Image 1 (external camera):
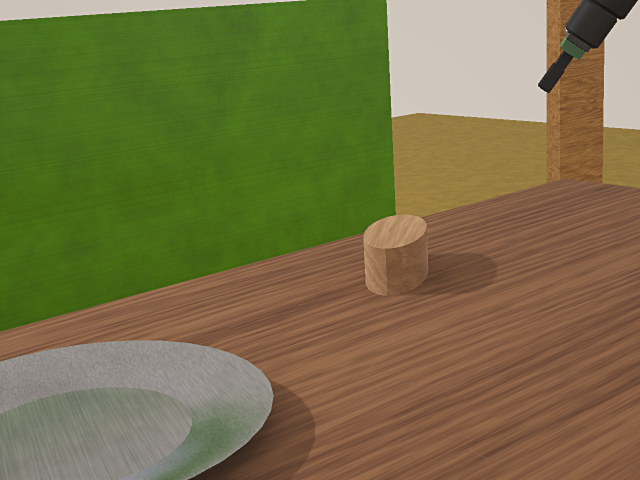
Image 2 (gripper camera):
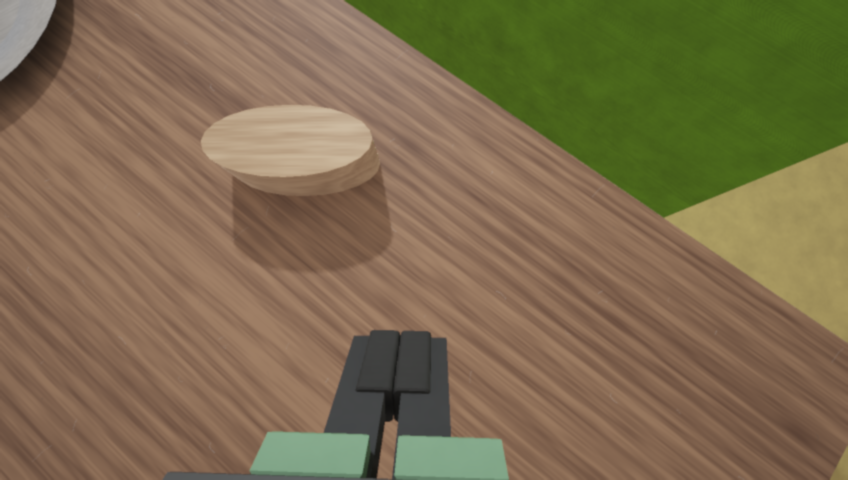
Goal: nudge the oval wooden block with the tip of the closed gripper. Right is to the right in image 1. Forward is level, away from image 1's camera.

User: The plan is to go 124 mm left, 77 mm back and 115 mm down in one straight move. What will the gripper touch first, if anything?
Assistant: Nothing
